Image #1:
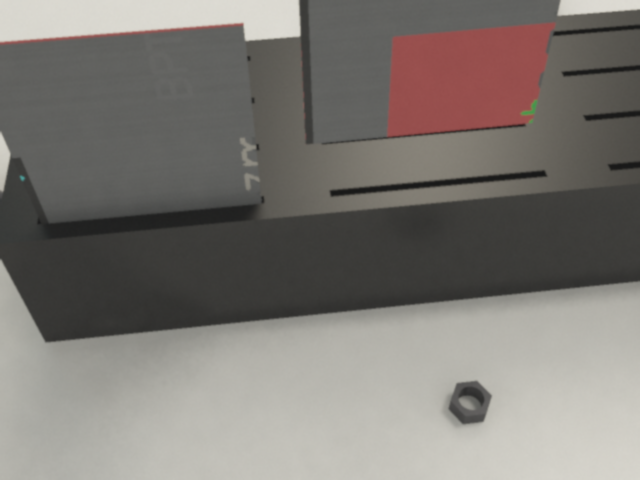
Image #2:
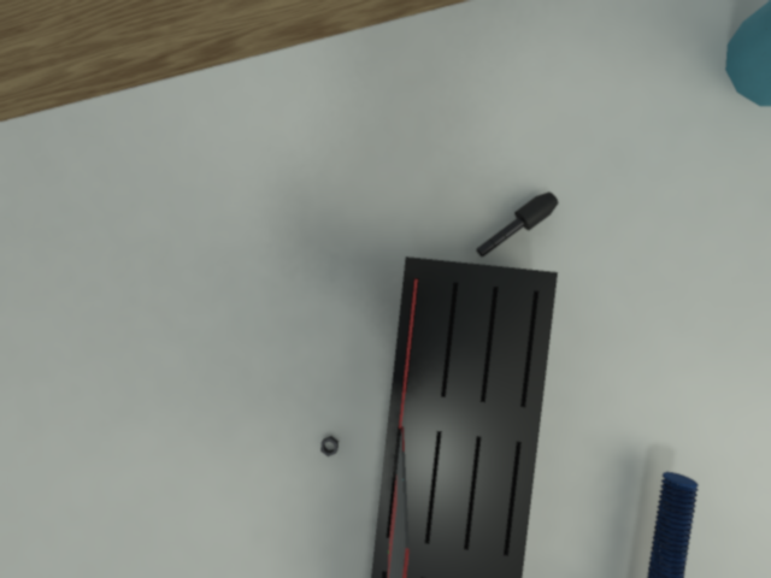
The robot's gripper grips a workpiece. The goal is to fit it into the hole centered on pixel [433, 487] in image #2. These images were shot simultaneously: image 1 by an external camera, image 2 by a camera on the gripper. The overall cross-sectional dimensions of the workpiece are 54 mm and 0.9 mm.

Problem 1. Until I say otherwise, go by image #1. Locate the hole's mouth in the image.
[423, 132]
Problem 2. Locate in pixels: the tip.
[419, 133]
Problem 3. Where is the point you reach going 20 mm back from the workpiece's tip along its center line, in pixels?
[426, 61]
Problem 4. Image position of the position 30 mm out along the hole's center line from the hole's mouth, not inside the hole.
[436, 38]
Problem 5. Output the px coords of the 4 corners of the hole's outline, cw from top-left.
[320, 138], [523, 120], [526, 126], [321, 144]
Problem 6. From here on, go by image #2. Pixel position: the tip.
[396, 486]
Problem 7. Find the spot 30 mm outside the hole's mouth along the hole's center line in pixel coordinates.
[436, 523]
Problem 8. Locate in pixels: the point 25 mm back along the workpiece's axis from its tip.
[396, 518]
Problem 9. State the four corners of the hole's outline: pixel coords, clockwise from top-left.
[436, 430], [441, 431], [429, 544], [424, 543]
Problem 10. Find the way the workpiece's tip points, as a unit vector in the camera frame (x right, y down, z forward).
[0.03, -0.01, 1.00]
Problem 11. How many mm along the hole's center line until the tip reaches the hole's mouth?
16.9 mm
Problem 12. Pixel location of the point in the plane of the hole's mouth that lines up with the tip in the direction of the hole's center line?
[398, 469]
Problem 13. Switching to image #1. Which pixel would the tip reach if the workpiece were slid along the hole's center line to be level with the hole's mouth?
[413, 182]
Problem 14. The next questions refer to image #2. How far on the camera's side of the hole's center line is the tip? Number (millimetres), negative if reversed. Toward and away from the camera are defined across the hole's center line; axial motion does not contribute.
8.2
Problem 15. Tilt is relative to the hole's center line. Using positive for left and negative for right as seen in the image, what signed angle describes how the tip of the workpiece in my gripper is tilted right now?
2.6°
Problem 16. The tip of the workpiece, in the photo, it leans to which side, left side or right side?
left
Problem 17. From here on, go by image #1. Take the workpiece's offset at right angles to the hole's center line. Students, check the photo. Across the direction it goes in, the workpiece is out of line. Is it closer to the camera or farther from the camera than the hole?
Closer
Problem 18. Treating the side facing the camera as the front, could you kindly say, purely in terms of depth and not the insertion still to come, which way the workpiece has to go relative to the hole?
Toward the back
